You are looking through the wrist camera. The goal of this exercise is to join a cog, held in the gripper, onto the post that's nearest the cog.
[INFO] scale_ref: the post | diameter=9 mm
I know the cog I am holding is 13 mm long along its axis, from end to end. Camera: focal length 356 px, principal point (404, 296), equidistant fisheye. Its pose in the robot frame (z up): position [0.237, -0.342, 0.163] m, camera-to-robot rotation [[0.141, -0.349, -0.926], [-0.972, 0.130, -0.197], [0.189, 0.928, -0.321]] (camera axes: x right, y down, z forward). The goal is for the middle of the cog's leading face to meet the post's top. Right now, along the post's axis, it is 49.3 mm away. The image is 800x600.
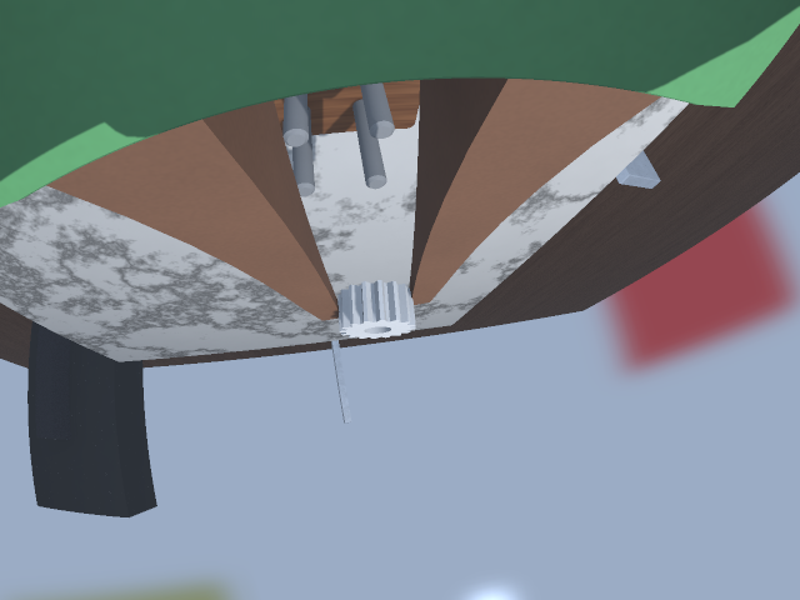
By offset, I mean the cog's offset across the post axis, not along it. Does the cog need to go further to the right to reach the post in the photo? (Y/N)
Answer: Y
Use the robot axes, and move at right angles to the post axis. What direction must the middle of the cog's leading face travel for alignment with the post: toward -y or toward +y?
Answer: -y
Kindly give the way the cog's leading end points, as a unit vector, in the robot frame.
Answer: [0.02, -0.10, -0.99]
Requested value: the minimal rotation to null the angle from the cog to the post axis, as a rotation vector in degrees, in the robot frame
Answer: [6, 1, 0]
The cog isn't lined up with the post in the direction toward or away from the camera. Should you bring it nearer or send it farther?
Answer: Farther
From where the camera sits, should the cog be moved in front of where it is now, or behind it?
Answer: behind
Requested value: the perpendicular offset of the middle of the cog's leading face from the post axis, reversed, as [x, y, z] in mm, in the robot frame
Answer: [-2.4, -8.5, 0.0]
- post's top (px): (376, 184)
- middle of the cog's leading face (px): (375, 294)
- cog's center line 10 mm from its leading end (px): (377, 321)
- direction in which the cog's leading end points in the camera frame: [-0.09, -0.94, 0.32]
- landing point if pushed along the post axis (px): (356, 182)
